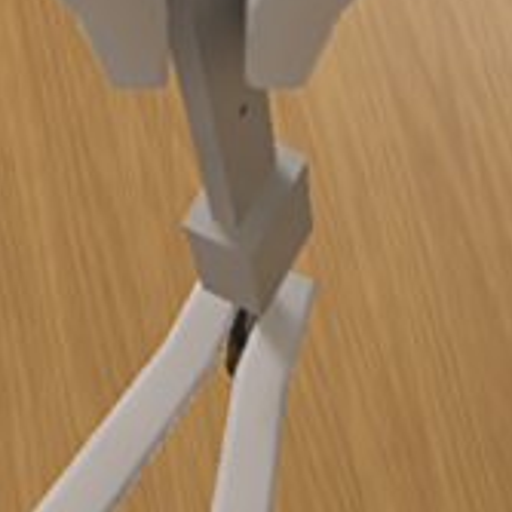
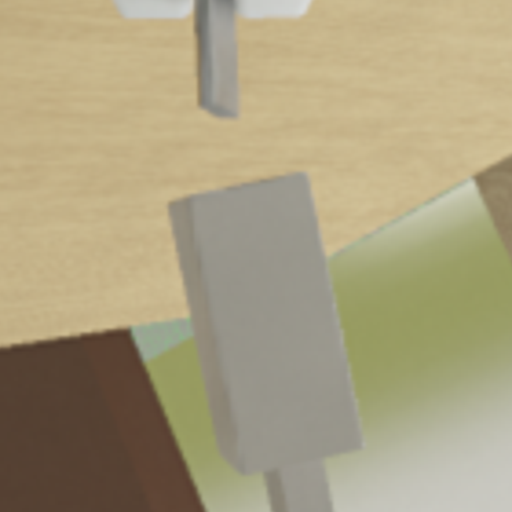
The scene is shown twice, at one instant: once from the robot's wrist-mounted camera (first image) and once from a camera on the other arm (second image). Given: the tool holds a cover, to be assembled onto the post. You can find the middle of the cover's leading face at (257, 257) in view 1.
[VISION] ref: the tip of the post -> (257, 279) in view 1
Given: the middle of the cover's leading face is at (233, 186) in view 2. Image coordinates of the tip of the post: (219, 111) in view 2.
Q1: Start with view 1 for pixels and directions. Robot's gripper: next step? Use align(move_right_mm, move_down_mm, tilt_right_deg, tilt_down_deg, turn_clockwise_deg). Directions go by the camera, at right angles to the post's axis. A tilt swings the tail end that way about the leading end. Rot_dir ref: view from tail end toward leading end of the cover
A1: align(0.2, 2.0, 6, 10, -23)
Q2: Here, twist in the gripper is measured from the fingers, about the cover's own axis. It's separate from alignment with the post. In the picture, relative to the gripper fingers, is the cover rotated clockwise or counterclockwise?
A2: It's rotated clockwise.
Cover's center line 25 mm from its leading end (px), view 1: (244, 186)
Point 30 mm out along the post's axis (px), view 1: (265, 235)
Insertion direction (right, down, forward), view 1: [0.03, 0.17, 0.99]
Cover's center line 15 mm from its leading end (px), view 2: (268, 353)
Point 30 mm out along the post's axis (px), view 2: (234, 458)
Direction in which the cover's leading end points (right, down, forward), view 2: [-0.21, -0.98, -0.02]
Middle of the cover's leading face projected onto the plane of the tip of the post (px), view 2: (230, 115)
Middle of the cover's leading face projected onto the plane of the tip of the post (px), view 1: (256, 266)
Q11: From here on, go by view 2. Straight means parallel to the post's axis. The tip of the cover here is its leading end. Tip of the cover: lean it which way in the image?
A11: Right
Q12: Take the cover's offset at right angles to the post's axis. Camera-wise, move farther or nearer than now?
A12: Nearer
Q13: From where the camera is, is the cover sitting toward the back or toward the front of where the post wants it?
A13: back
